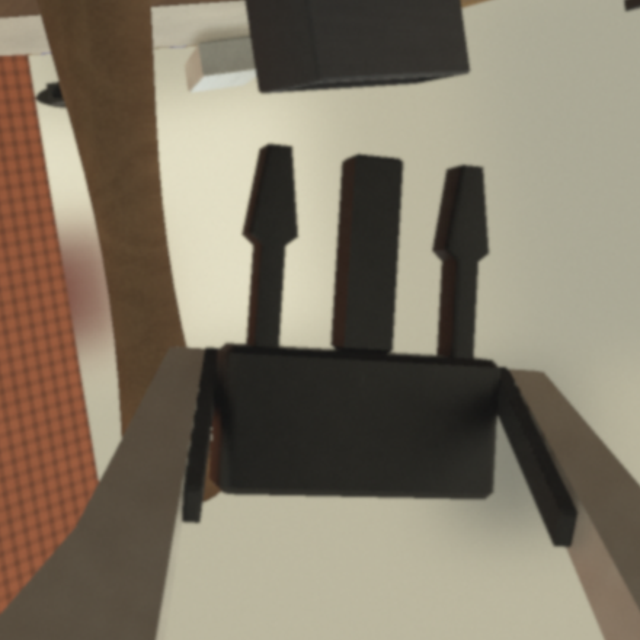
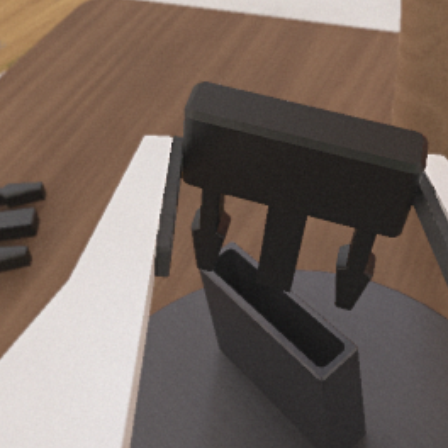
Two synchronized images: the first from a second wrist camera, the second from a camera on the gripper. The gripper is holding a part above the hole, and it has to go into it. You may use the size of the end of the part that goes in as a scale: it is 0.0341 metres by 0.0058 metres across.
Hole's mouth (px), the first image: [373, 83]
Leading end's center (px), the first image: [372, 158]
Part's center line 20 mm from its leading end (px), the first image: [363, 305]
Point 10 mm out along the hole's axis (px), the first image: [384, 155]
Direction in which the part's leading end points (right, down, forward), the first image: [0.07, -0.99, 0.08]
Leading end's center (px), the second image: [275, 276]
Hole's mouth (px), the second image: [272, 303]
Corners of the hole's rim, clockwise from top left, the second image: [206, 264], [231, 246], [348, 346], [321, 370]
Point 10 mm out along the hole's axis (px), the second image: [266, 270]
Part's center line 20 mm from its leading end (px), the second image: [287, 215]
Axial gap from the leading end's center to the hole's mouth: 10 mm
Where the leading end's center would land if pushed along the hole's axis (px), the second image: [281, 309]
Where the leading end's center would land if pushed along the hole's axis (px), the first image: [361, 84]

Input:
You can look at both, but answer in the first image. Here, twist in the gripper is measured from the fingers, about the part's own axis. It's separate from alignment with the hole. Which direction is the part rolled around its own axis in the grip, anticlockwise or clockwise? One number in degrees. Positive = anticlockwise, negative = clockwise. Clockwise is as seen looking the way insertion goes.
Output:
-13.3

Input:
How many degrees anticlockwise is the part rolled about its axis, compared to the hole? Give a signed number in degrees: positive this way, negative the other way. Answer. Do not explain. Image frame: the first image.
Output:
35.6

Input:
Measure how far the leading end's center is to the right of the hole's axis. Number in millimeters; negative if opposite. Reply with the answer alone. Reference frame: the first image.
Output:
-2

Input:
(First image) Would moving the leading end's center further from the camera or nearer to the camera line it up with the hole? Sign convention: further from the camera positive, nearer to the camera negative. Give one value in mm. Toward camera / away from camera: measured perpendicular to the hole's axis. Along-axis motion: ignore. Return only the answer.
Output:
2

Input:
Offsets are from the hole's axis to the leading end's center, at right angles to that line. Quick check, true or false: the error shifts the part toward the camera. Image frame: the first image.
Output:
True

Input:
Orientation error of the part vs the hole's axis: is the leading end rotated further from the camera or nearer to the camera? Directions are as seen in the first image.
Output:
Further

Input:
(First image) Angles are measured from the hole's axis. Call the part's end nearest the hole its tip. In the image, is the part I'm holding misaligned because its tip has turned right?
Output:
Yes

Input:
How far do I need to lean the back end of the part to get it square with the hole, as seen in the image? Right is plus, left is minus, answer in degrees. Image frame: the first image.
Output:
11.3°

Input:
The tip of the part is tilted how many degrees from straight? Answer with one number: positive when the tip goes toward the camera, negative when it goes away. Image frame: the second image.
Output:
-9.8°

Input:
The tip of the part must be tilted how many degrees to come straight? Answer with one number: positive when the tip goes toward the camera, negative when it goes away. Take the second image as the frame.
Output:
+9.8°

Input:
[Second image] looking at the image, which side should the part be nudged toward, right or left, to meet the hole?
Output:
left

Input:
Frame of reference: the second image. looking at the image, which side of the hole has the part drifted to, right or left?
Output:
right
